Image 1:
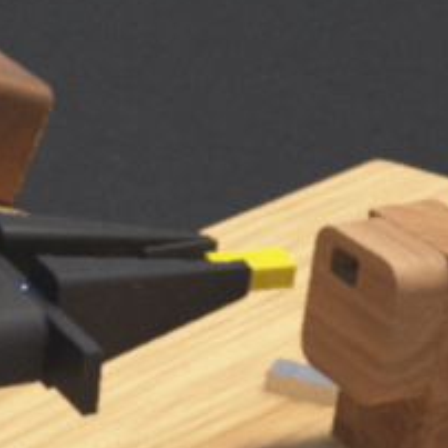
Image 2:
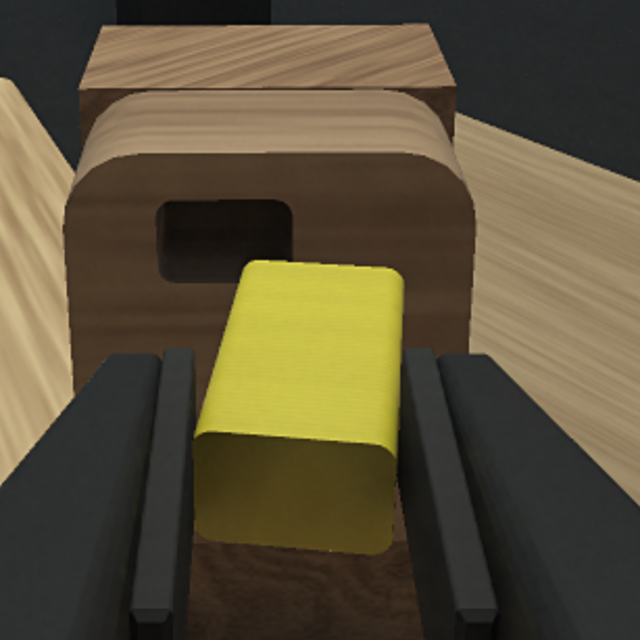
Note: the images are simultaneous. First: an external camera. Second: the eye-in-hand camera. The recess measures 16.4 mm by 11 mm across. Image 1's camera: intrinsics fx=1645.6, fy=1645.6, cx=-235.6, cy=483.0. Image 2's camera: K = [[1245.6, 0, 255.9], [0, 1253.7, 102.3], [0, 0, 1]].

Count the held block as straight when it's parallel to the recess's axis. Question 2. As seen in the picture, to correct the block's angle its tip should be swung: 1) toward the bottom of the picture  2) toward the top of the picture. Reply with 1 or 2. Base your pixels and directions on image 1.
2
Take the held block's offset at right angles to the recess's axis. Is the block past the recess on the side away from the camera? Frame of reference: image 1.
No
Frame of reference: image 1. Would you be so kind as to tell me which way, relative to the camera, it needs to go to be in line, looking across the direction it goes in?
Away from the camera
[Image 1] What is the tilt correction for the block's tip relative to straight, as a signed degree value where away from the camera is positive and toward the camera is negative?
+7°
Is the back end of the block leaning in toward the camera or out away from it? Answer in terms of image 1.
away
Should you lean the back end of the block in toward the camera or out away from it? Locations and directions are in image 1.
toward
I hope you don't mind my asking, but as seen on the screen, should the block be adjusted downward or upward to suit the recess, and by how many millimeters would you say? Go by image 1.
Downward, 2.9 mm
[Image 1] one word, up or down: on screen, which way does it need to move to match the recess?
down
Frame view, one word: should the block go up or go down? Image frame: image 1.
down
